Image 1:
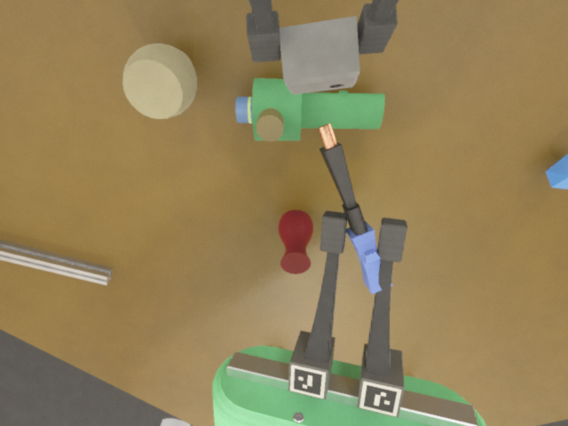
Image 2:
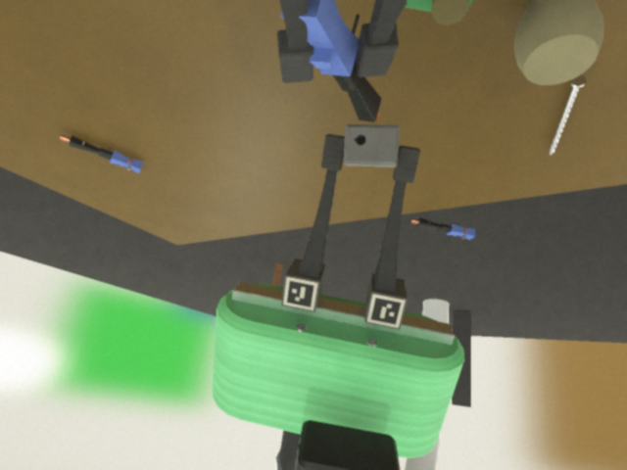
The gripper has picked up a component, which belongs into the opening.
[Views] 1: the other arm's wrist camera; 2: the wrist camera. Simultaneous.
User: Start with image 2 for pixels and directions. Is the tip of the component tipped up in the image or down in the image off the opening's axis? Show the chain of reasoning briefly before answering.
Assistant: Tip at (374, 117)
50 mm back along its center line: (329, 38)
If it were straight, that would be at (376, 81)
The difference has a component of 49.8 px up in the image
At about 4.18 px/mm, that's 49.8 / 4.18 = 11.9 mm
Its rear end leans asin(11.9 / 50) = 14° that way, so its tip points down in the image
Answer: Down
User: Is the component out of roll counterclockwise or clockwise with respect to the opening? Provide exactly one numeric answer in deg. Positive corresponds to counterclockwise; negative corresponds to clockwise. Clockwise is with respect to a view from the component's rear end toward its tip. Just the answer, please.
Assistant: -10
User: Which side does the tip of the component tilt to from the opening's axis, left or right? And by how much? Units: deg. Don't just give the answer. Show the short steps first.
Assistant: Tip at (374, 117)
50 mm back along its center line: (329, 38)
If it were straight, that would be at (376, 81)
The difference has a component of 47.9 px left
At about 3.99 px/mm, that's 47.9 / 3.99 = 12.0 mm
Its rear end leans asin(12.0 / 50) = 14° that way, so its tip points right
Answer: Right, 14 degrees
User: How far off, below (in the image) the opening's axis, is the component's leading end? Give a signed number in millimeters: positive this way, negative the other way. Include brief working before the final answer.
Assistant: Tip at (374, 117), opening at (360, 139)
Gap along the axis ≈ 11.1 mm
Pushed straight in, it lands at (374, 122)
Its miss has a component of 17.5 px up in the image
Scale that way ≈ 2.54 px/mm
Offset = 17.5 / 2.54 = 6.9 mm
Answer: -6.9
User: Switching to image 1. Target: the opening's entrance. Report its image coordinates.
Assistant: (335, 86)
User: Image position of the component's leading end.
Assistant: (323, 126)
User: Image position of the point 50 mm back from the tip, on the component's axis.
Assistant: (365, 249)
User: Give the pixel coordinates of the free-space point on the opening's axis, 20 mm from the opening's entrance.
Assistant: (340, 150)
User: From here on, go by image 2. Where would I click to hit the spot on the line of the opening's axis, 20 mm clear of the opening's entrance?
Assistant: (359, 133)
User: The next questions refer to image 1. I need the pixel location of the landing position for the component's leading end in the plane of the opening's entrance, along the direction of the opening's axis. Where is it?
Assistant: (320, 92)
